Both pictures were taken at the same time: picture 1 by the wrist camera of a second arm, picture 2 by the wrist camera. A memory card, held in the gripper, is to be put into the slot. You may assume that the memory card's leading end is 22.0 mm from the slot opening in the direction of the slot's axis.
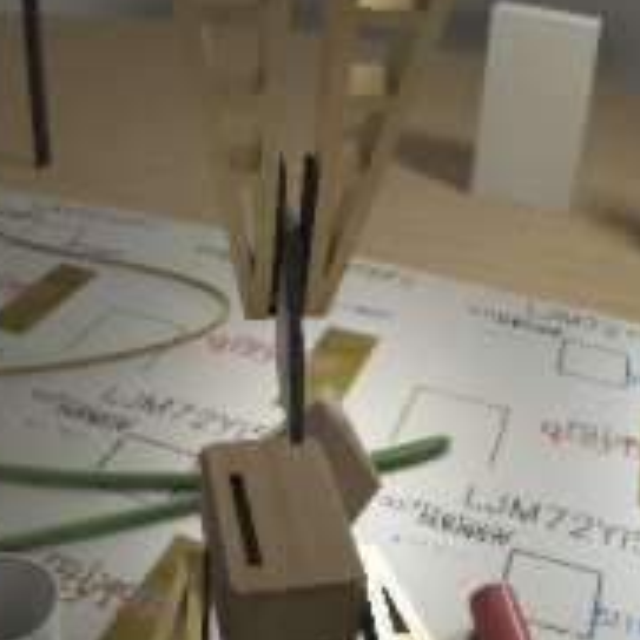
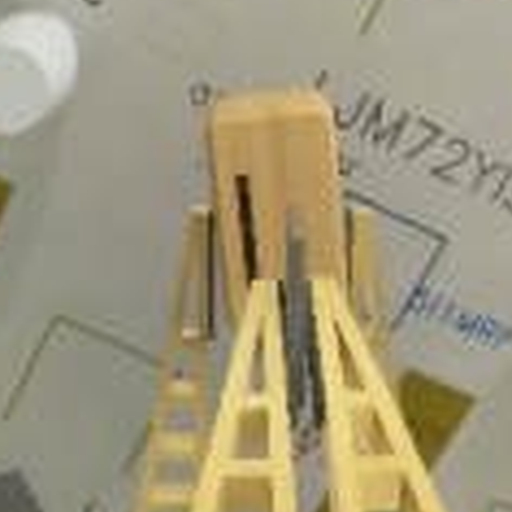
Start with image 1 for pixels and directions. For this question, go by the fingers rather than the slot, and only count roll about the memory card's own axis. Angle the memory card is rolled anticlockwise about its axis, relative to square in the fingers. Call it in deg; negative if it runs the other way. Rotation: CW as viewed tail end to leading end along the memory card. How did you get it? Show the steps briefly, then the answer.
Across its leading end, its midline runs from (283, 408) to (296, 408)
Square in the fingers, that would run from (283, 408) to (296, 408)
So it's rolled about 0°
So: 0
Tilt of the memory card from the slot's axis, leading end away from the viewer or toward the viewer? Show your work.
If it were straight, the memory card would be seen about 56° from end-on
It's seen about 63° from end-on
Its tail end leans 63 - 56 = 7° away from the viewer, so its leading end points toward the viewer
So: toward
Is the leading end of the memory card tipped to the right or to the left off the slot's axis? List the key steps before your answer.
Leading end at (289, 408)
30 mm back along its center line: (285, 223)
If it were straight, that would be at (298, 232)
The difference has a component of 12.9 px to the left
At about 7.02 px/mm, that's 12.9 / 7.02 = 1.8 mm
Its tail end leans asin(1.8 / 30) = 3° that way, so its leading end points to the right
So: right
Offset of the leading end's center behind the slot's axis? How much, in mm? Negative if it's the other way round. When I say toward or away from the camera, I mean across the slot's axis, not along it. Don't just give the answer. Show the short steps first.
Image 1: leading end at (289, 408), slot at (244, 516)
Image 2: leading end at (293, 275), slot at (248, 238)
Let g be the gap along the axis, d the offset away from image 1's camera, and s the offset to the right in image 1
s ≈ 6.7 mm
In image 1 it looks 17.2 mm out along the axis: 0.75 g + 0.66 d - 0.02 s = 17.2
In image 2 it looks 6.7 mm out along the axis: 0.31 g - 0.94 d + 0.16 s = 6.7
Solving: g = 22.0 mm, d = 1.3 mm
So: 1.3
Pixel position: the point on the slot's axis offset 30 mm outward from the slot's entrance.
(247, 368)
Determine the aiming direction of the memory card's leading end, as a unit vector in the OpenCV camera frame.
[0.05, 0.91, 0.42]
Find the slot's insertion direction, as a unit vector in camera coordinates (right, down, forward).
[0.00, 0.85, 0.53]
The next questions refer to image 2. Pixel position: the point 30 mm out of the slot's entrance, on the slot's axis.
(253, 297)
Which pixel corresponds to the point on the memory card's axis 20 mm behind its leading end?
(295, 304)
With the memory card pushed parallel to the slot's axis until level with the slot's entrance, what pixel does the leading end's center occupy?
(285, 234)
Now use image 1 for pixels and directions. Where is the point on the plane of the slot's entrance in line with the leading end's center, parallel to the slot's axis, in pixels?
(283, 512)
